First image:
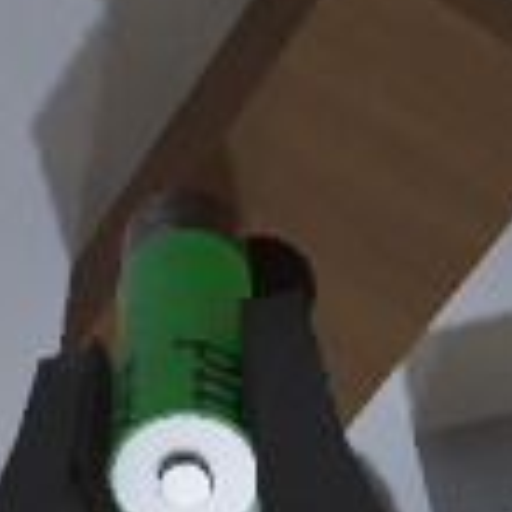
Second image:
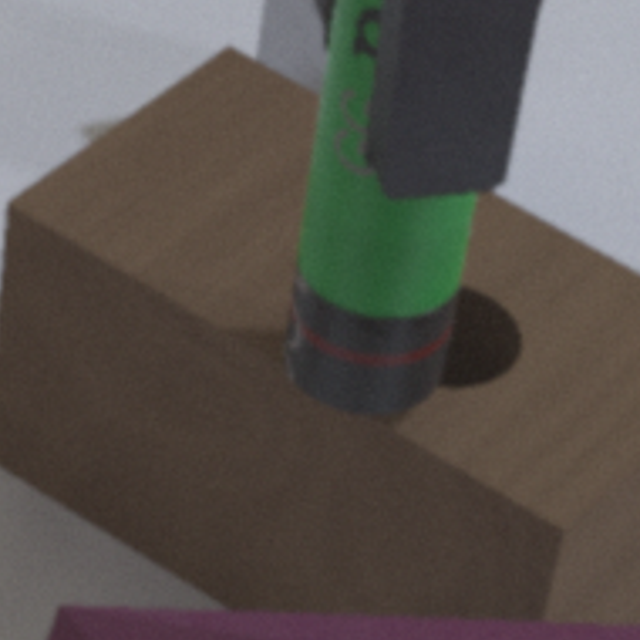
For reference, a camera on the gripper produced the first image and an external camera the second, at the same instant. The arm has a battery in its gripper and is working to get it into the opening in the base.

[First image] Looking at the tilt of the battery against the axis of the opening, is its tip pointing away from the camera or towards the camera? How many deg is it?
0°
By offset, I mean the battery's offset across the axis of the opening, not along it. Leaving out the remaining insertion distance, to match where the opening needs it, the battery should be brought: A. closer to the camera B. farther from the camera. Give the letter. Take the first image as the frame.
B
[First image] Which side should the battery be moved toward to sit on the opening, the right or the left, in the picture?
right
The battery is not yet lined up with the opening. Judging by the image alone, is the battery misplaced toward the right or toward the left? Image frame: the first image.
Toward the left
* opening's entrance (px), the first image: (253, 291)
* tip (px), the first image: (184, 244)
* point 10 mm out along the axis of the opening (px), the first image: (256, 330)
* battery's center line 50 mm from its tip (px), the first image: (185, 478)
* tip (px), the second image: (361, 364)
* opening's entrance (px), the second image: (441, 334)
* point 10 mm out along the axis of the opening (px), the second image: (458, 247)
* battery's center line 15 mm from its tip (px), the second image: (384, 230)
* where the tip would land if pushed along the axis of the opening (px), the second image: (358, 382)
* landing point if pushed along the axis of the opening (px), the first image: (184, 237)
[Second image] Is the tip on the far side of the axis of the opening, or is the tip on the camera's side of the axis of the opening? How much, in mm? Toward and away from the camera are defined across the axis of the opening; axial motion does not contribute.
camera's side, 8 mm
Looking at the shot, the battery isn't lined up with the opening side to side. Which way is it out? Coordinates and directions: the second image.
Left
